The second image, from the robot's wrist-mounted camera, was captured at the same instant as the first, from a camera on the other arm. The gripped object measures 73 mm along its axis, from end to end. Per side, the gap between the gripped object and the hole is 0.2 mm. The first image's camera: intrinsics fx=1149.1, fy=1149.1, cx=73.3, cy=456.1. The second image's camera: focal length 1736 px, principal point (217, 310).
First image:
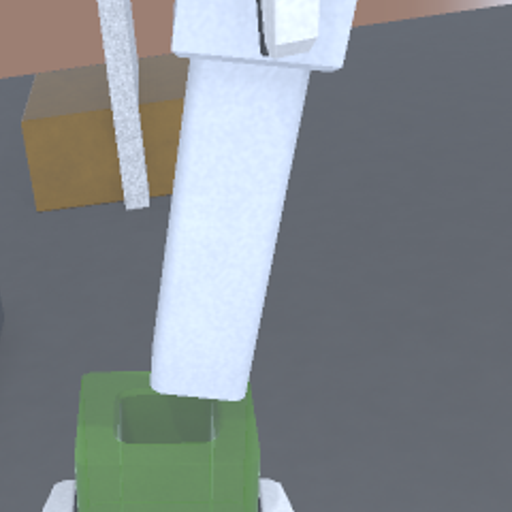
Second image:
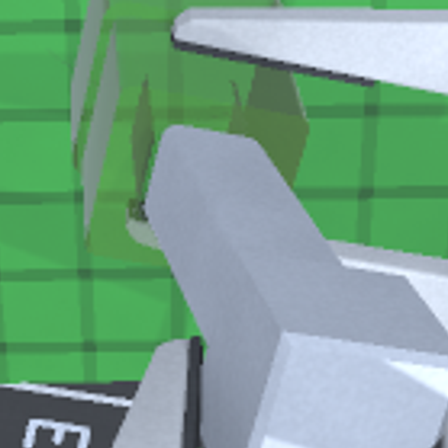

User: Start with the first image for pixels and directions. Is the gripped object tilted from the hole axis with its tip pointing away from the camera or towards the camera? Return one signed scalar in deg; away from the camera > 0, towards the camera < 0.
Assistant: 6
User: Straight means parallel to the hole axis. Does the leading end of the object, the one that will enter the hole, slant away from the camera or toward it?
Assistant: away
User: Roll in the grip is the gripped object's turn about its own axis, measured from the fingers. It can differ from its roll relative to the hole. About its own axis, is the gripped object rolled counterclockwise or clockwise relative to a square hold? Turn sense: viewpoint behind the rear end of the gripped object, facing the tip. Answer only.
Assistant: Clockwise
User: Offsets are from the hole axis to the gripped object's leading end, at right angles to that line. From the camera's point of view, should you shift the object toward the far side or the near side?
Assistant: The near side
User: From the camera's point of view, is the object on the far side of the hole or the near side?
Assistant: The far side
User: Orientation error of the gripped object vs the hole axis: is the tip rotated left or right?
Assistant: Left
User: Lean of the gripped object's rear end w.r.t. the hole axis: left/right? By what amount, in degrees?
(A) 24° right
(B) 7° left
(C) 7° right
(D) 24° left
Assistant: C
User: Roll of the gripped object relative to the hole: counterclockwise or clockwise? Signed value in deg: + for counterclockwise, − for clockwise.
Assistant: -2
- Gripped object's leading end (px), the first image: (198, 369)
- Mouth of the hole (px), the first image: (165, 414)
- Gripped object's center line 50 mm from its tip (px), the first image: (252, 38)
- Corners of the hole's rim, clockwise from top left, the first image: (119, 391), (210, 389), (215, 439), (117, 441)
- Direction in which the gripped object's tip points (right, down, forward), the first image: [-0.06, 0.76, 0.65]
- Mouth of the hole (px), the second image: (196, 187)
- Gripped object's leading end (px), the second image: (202, 179)
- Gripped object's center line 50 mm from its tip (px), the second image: (294, 338)
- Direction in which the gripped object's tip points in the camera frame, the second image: [-0.21, -0.42, 0.88]
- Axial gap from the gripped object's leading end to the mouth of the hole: 7.5 mm
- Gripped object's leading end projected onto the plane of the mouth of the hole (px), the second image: (198, 155)
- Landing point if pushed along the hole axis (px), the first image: (197, 411)
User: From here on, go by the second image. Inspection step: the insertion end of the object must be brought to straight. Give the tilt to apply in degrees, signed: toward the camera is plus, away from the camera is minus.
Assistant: 4°
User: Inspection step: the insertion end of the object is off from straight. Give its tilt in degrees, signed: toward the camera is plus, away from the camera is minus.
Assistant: -4°
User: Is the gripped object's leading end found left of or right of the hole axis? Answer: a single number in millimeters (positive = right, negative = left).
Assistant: 1.0
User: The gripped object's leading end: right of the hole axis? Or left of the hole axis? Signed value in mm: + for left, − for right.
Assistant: -1.0
